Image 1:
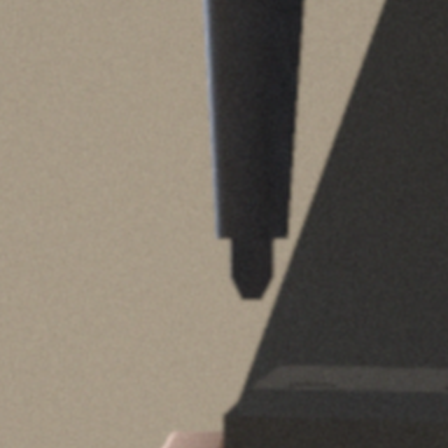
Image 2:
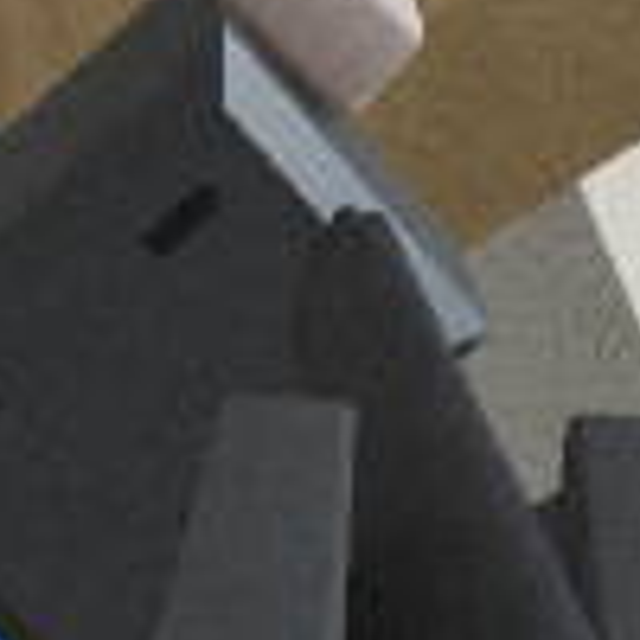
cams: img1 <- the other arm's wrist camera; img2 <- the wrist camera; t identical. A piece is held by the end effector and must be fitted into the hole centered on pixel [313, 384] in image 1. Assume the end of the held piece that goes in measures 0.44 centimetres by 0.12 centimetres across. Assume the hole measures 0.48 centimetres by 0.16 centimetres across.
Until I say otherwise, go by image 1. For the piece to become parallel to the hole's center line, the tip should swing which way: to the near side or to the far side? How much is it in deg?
Near side, 1 deg

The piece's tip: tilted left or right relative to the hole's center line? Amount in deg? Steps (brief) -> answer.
Tip at (251, 299)
20 mm back along its center line: (253, 93)
If it were straight, that would be at (251, 93)
The difference has a component of 2.1 px right
At about 10.26 px/mm, that's 2.1 / 10.26 = 0.2 mm
Its back end leans asin(0.2 / 20) = 1° that way, so its tip points left
Answer: Left, 1 deg

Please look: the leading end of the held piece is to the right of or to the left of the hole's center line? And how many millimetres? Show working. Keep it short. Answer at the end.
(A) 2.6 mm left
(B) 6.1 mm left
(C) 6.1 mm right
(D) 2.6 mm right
Tip at (251, 299), hole at (313, 384)
Gap along the axis ≈ 8.0 mm
Pushed straight in, it lands at (251, 379)
Its miss has a component of 61.9 px left
Scale that way ≈ 10.08 px/mm
Offset = 61.9 / 10.08 = 6.1 mm
Answer: B

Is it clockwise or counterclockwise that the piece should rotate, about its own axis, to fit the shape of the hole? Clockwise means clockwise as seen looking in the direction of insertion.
Clockwise

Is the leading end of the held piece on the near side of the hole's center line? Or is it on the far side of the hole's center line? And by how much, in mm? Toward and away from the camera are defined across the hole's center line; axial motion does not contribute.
Far side, 3.7 mm

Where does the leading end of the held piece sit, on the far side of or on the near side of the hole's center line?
Far side
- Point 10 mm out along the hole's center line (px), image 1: (314, 282)
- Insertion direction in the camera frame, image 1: [0.00, 0.99, 0.15]
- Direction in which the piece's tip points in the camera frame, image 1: [-0.01, 0.98, 0.18]
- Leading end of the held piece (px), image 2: (329, 230)
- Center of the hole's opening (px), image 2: (179, 223)
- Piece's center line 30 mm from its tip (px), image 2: (409, 518)
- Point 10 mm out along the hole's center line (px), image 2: (195, 302)
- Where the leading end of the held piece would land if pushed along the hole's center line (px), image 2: (309, 172)
